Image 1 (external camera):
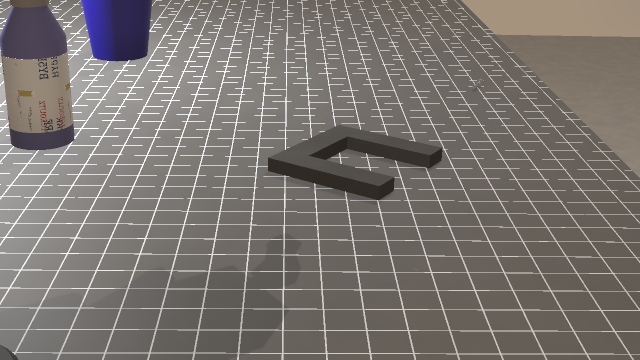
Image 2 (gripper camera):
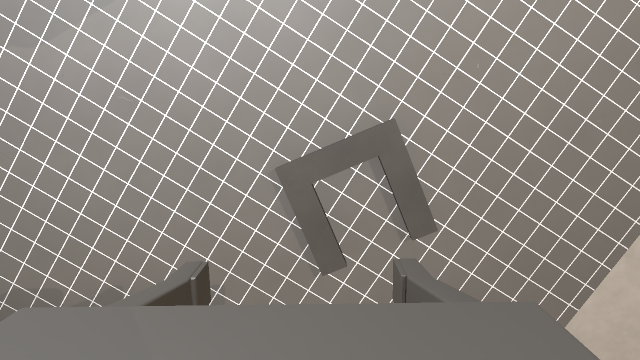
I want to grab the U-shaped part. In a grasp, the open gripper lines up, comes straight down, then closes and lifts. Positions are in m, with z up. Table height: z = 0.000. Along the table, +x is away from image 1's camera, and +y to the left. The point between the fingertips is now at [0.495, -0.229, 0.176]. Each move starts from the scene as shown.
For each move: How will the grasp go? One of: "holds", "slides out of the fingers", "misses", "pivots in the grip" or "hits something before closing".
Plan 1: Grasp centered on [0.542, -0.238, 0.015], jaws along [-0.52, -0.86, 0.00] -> misses
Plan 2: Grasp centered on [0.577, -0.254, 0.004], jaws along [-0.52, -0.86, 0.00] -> hits something before closing
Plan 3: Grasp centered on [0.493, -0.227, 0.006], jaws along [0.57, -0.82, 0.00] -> holds
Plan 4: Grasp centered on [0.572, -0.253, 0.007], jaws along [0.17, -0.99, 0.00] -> slides out of the fingers
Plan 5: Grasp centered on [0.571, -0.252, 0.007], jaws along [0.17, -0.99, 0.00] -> slides out of the fingers
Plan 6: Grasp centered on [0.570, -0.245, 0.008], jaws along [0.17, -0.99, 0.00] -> slides out of the fingers
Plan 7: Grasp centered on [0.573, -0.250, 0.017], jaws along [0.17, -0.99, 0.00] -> misses
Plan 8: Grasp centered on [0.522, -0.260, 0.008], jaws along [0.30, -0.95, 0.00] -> hits something before closing
